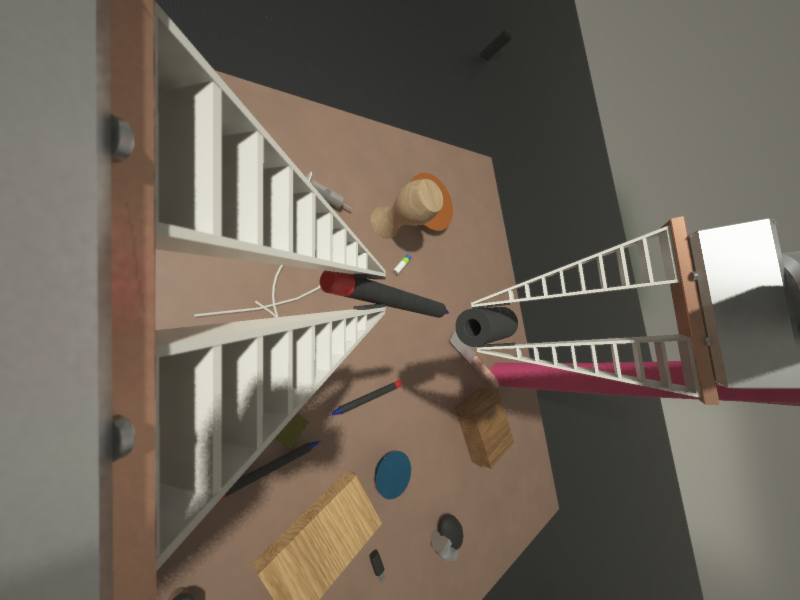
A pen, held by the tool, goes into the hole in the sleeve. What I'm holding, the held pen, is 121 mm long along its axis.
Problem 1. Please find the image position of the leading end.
[448, 312]
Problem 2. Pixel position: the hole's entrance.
[472, 327]
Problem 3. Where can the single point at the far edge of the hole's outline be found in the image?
[464, 328]
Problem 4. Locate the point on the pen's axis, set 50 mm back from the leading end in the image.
[415, 303]
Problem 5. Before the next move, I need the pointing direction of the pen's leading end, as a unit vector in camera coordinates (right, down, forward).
[0.54, 0.15, 0.83]
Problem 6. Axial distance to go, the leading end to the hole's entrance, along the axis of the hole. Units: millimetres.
2.9 mm
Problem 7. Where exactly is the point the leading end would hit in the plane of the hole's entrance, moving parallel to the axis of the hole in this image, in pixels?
[450, 312]
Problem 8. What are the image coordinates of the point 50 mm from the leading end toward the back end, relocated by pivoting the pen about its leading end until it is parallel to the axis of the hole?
[407, 316]
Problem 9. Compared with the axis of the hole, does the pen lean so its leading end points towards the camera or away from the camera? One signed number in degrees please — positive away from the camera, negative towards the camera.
8
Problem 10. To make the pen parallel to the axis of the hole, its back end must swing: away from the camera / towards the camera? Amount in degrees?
Away, 8°
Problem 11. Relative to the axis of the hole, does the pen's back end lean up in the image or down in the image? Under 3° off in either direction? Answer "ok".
Up
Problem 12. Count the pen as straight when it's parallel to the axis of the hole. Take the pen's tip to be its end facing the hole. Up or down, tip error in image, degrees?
Down 8°
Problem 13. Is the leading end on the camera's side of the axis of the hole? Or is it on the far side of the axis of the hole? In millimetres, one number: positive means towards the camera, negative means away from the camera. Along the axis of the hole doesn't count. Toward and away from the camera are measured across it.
-15.2
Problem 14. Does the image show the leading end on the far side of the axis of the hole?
Yes
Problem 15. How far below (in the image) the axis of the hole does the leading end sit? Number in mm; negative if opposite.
-12.7
